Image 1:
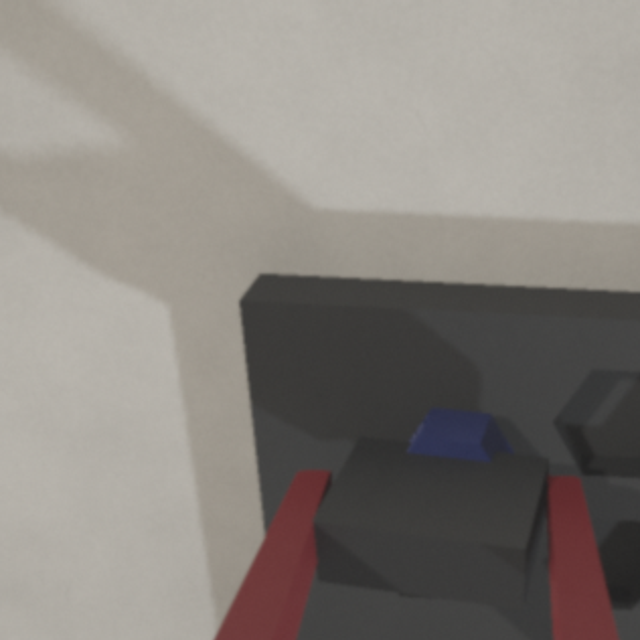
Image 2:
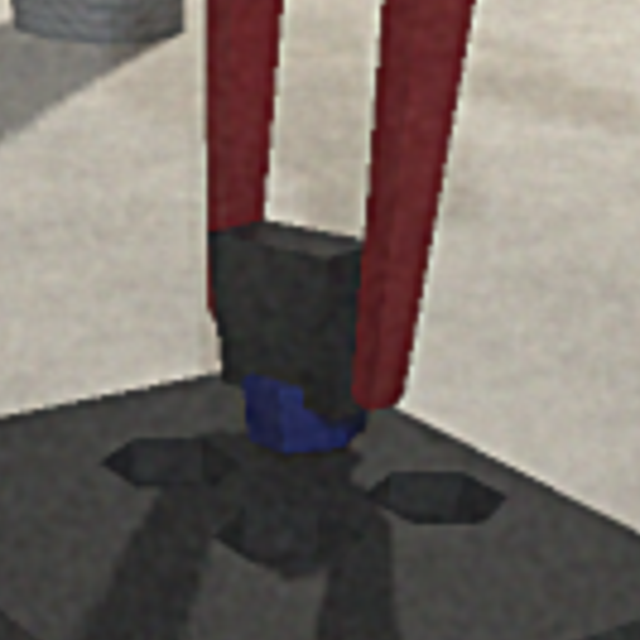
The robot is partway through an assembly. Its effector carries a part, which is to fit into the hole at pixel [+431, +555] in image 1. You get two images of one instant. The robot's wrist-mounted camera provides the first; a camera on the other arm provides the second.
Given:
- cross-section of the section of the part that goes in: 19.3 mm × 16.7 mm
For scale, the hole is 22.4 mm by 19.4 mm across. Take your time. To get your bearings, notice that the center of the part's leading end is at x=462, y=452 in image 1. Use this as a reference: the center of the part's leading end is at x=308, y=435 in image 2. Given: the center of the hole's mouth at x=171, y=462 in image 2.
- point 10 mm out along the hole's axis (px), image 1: x=424, y=590
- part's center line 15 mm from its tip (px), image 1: x=441, y=505
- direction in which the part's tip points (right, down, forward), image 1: [0.19, -0.55, 0.81]
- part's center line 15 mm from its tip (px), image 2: x=300, y=338
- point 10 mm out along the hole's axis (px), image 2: x=171, y=399
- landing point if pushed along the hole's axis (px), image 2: x=307, y=447
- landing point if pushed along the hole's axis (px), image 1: x=463, y=446

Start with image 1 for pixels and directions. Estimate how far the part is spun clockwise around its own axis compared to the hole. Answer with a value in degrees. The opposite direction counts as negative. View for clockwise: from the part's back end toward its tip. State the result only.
-1

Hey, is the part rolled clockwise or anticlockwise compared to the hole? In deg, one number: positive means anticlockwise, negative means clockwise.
+1

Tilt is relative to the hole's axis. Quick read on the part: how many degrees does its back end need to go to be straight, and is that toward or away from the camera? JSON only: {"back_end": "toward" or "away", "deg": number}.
{"back_end": "toward", "deg": 4}

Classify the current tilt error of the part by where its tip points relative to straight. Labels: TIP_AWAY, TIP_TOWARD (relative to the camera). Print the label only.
TIP_TOWARD

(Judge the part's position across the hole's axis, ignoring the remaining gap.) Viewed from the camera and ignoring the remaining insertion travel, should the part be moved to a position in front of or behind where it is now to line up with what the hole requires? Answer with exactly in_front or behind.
behind

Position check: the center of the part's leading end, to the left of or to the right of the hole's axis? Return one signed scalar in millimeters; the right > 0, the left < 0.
+2

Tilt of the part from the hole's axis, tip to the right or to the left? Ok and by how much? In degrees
7° right

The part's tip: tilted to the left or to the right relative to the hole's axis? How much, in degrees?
7° right

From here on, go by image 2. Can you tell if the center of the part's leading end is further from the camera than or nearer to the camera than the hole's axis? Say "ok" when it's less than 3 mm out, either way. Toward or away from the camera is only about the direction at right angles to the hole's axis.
further

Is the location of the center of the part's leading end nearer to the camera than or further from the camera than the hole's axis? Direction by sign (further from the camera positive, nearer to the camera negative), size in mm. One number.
+9

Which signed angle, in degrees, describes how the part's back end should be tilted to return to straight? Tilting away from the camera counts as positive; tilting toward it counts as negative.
-4°

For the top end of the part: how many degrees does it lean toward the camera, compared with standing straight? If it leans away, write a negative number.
-4°
